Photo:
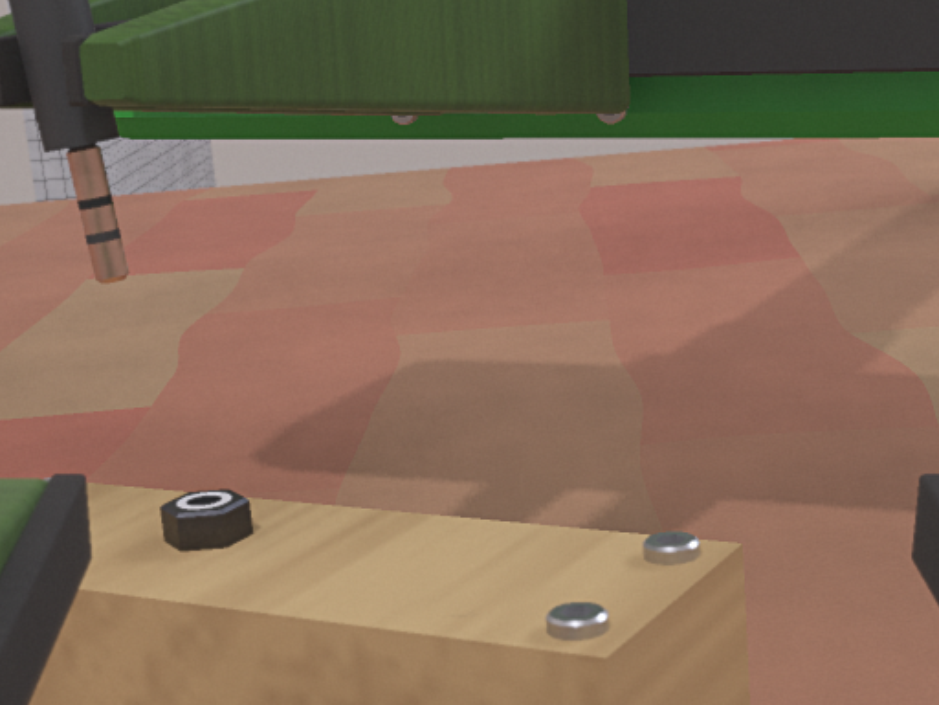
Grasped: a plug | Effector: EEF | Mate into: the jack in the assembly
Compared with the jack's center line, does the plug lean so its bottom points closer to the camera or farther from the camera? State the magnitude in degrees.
Closer, 4°
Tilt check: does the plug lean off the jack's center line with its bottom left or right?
Right
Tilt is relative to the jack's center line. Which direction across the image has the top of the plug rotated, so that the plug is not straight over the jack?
Left
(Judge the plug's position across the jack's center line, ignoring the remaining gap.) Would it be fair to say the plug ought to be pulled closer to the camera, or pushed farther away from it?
pushed
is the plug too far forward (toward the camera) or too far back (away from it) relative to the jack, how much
too far forward, 8.9 mm
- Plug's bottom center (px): (113, 281)
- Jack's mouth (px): (204, 500)
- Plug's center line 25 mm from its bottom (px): (56, 34)
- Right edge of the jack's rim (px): (222, 498)
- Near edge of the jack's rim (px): (205, 505)
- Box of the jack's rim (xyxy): [186, 495, 222, 506]
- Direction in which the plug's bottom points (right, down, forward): [0.19, 0.96, 0.22]
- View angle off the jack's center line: 74°
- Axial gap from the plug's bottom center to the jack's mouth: 27.0 mm
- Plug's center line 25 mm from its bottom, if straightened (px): (79, 31)
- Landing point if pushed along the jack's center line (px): (148, 531)
